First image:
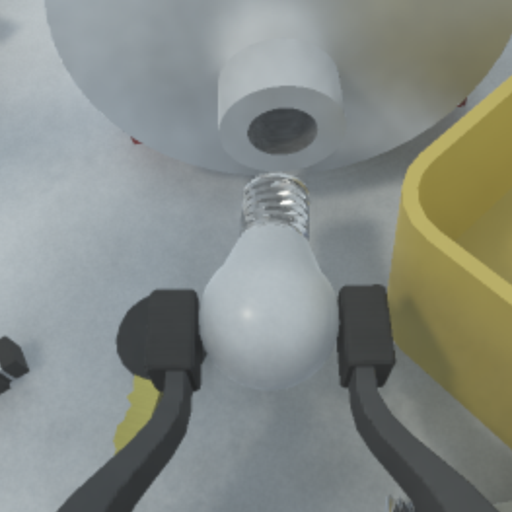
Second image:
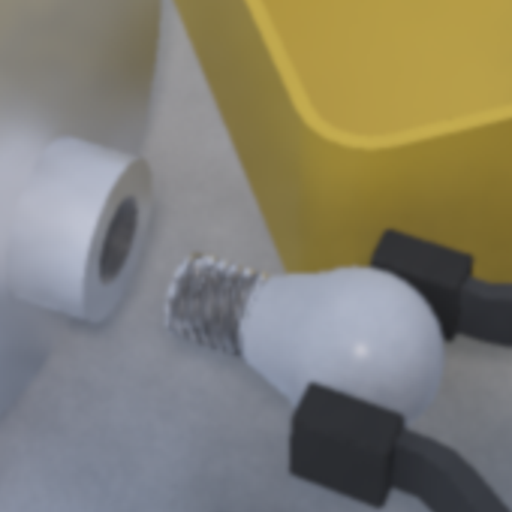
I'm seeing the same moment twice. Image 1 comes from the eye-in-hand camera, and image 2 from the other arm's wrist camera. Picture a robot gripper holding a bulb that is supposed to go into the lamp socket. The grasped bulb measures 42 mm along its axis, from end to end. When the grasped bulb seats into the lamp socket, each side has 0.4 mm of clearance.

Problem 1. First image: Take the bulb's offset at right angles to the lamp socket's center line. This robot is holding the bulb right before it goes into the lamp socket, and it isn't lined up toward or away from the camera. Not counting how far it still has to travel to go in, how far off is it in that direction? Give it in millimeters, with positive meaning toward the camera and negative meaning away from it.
-4.6 mm

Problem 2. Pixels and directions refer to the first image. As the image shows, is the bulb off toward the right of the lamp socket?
No

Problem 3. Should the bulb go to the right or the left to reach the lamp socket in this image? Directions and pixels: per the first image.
The right

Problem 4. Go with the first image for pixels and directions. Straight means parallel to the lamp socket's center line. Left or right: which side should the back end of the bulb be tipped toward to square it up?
Right

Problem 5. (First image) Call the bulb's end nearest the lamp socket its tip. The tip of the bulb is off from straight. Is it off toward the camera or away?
away
